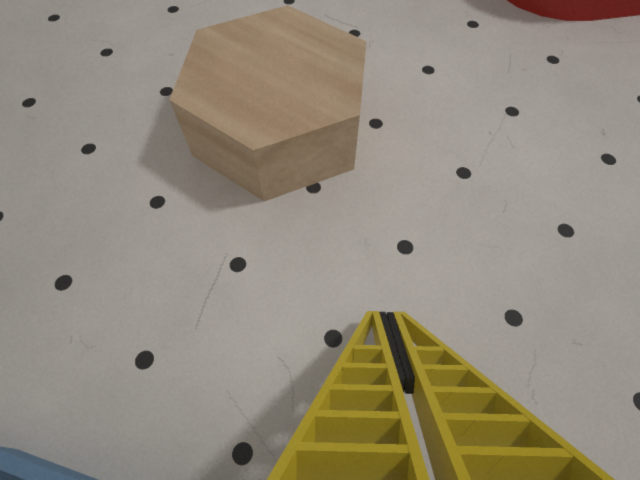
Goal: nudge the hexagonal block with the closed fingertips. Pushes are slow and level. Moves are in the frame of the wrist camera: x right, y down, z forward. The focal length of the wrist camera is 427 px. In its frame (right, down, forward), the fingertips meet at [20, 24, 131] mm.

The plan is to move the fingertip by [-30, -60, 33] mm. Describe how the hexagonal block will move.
It slides along with almost no turn.

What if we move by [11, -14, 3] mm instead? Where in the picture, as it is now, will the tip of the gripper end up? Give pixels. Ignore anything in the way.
[419, 270]

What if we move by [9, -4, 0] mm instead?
[415, 305]

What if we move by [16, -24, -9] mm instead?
[447, 240]

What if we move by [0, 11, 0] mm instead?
[385, 354]
